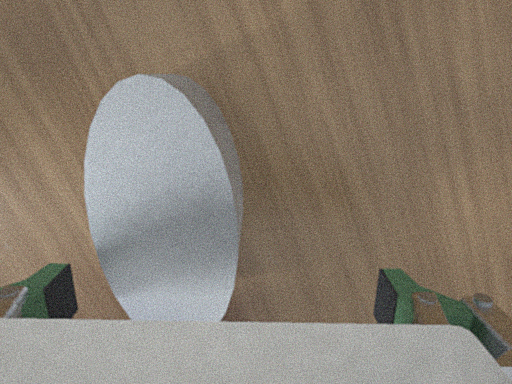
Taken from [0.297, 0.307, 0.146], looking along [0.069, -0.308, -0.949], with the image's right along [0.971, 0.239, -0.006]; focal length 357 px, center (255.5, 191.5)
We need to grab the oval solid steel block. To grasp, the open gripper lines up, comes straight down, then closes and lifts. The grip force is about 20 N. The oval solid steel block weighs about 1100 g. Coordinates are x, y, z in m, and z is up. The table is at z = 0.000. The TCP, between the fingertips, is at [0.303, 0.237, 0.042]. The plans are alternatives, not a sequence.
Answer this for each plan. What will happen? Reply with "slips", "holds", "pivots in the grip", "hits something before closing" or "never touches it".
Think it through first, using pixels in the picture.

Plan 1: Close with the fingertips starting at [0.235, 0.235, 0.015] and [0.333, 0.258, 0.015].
Open fingertips: [61, 219] and [316, 223]
Their height above the table: 0.015 m
Way in: clear.
The fingers overlap it by 0.025 m from their tips.
Width at the pads: 0.047 m
Once gripped, the pads press on it head-on.
Weight: about 1100 g
Center of mass: [177, 206], 0.008 m horizontally from the middle of where it's gripped
The pads can hold that.
Answer: holds

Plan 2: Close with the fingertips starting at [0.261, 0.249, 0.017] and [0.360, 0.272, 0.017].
Open fingertips: [132, 202] and [394, 206]
Their height above the table: 0.017 m
Way in: a finger hits the oval solid steel block at [101, 202].
Answer: hits something before closing

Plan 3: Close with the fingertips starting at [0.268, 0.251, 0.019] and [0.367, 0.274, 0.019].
Open fingertips: [149, 203] and [415, 207]
Their height above the table: 0.019 m
Way in: a finger hits the oval solid steel block at [124, 201].
Answer: hits something before closing
